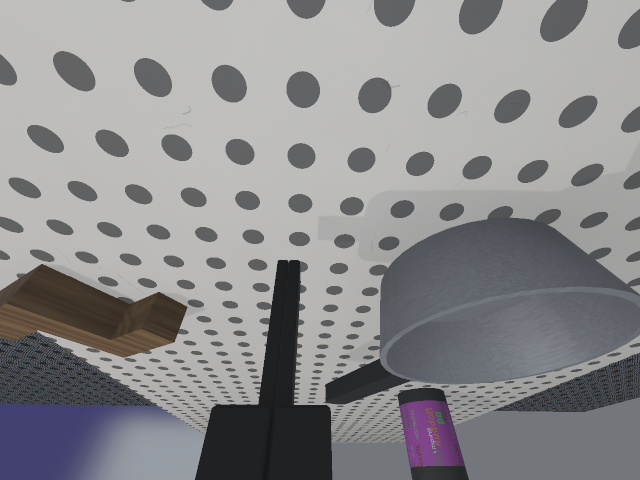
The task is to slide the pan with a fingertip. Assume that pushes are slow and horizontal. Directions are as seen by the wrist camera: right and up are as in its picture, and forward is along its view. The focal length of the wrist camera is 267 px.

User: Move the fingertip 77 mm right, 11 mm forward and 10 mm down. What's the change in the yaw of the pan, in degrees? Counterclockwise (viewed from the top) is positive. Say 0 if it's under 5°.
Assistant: -11

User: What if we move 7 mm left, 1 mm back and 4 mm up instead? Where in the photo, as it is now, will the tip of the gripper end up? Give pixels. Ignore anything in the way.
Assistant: (275, 260)

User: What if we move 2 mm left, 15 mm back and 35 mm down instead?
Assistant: (281, 363)
